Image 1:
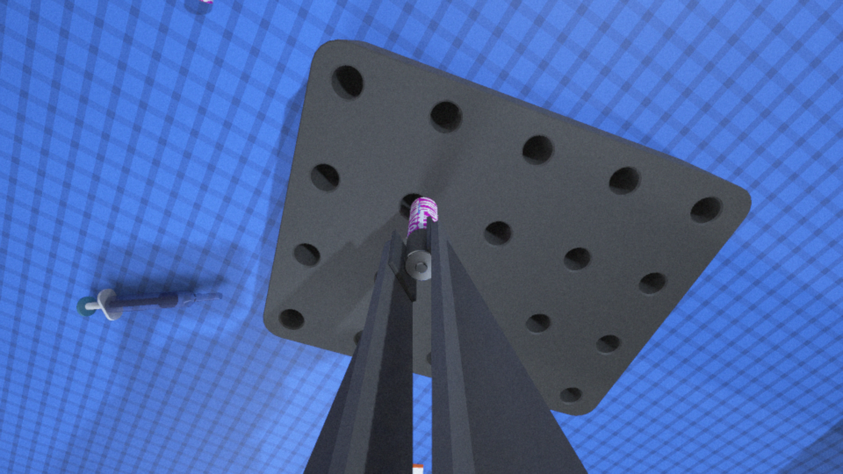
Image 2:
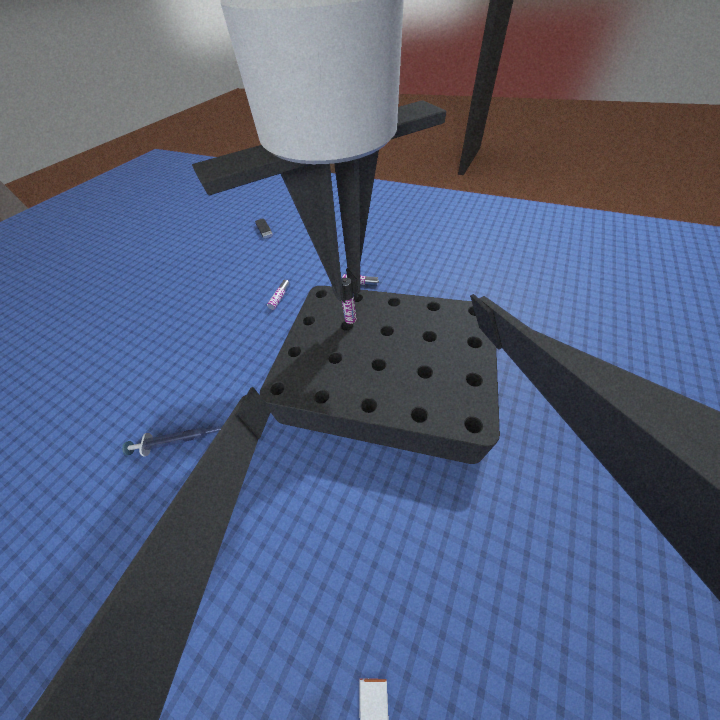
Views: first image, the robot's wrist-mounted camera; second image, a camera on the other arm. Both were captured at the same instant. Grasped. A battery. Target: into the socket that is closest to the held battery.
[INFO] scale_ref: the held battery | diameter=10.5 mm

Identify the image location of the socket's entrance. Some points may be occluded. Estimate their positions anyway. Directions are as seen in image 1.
(413, 207)

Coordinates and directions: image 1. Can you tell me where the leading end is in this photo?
(424, 209)

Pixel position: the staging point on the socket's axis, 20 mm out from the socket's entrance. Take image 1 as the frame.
(411, 227)

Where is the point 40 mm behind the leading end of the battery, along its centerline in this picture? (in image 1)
(421, 259)

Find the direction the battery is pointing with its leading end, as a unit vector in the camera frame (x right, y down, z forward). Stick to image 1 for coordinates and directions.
[0.02, -0.45, 0.89]

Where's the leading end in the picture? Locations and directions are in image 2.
(350, 319)

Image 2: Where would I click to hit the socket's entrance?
(346, 325)

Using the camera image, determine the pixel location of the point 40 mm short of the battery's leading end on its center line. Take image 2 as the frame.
(345, 285)

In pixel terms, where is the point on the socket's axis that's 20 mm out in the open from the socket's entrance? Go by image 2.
(344, 309)

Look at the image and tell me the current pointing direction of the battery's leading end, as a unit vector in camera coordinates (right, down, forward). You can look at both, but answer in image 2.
[0.07, 0.59, 0.80]

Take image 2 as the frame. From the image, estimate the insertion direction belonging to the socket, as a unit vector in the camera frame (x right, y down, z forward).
[0.07, 0.59, 0.80]

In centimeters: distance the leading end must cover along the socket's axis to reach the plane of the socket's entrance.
0.53 cm

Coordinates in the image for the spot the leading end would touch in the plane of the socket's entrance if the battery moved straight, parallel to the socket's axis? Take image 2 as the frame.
(351, 323)

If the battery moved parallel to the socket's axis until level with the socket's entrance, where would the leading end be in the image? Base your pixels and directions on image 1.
(424, 204)

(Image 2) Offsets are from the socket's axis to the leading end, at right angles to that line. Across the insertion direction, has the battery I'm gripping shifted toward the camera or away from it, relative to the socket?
It has shifted away from the camera.

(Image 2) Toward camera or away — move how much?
1.1 mm toward the camera.

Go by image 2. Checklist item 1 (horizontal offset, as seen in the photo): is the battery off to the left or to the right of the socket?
Right

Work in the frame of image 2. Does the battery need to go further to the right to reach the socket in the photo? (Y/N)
N
